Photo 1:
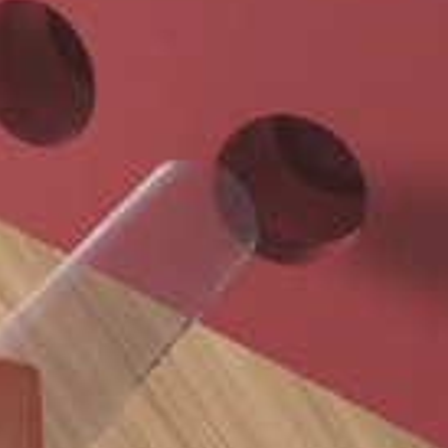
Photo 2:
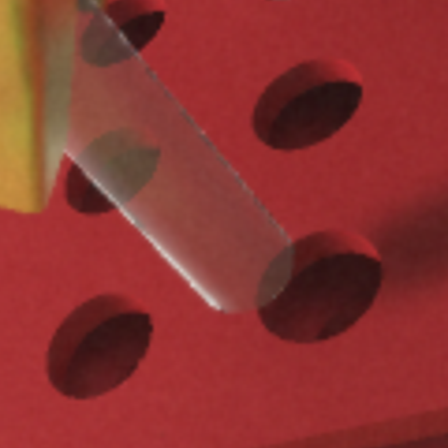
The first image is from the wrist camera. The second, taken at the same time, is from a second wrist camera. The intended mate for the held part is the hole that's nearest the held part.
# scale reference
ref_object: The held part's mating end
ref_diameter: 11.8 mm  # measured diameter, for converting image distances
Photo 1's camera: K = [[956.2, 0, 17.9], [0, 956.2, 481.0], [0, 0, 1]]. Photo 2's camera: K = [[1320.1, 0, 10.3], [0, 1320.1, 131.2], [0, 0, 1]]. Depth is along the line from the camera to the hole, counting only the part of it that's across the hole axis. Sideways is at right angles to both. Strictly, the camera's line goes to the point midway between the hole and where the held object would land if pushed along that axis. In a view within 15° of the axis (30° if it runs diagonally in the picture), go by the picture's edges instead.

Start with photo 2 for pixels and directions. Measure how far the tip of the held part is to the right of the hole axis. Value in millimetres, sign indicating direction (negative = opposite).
-5.1
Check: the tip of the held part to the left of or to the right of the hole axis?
Left
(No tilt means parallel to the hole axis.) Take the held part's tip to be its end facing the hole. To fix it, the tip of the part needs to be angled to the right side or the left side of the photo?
It needs to be angled to the left side.
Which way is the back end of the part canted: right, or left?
It's canted left.
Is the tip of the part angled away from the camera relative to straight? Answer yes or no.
yes
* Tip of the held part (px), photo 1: x=203, y=213
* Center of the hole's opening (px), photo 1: x=286, y=194
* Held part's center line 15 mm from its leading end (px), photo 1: x=121, y=302
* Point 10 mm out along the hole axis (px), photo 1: x=241, y=245
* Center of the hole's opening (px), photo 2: x=317, y=285
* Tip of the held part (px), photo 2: x=249, y=270
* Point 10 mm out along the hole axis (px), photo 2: x=280, y=235
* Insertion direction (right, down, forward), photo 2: [0.55, 0.61, 0.57]
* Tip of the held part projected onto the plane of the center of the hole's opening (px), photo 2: x=275, y=303
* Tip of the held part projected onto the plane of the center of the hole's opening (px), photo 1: x=234, y=180
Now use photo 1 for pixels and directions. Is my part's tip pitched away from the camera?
No.
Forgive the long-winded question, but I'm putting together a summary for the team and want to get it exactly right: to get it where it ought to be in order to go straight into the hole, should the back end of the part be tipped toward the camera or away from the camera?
Toward
